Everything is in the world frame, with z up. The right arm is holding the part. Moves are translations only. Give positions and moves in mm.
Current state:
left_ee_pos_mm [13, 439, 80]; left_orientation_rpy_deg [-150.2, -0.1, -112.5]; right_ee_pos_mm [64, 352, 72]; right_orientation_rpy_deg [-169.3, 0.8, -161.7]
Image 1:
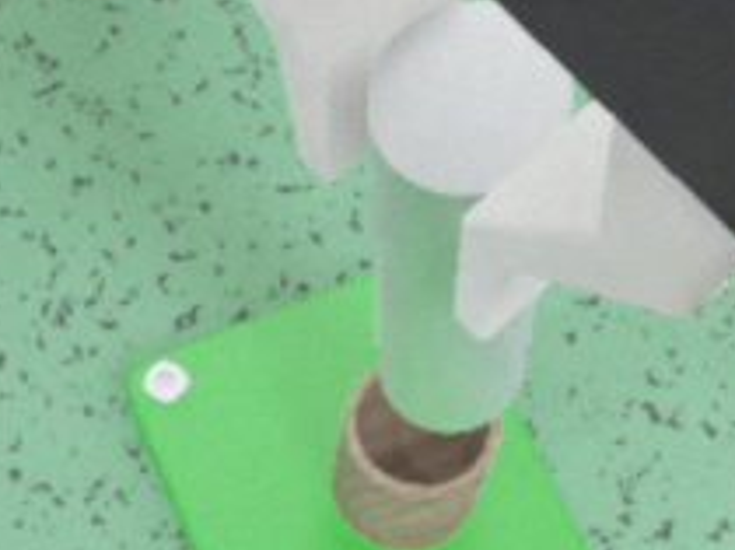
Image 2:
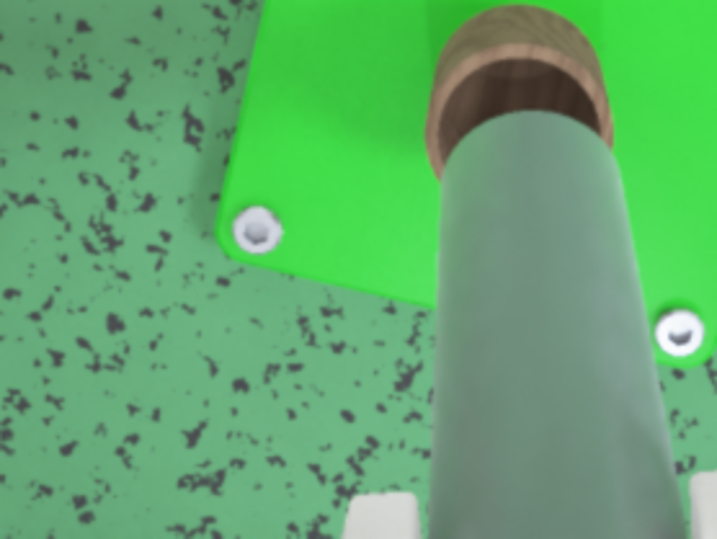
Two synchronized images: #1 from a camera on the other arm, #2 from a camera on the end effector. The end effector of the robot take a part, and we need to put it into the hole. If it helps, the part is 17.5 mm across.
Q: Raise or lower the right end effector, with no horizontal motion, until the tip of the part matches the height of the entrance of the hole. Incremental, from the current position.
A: [0, 0, -18]
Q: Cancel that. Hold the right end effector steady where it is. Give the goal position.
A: [64, 352, 72]
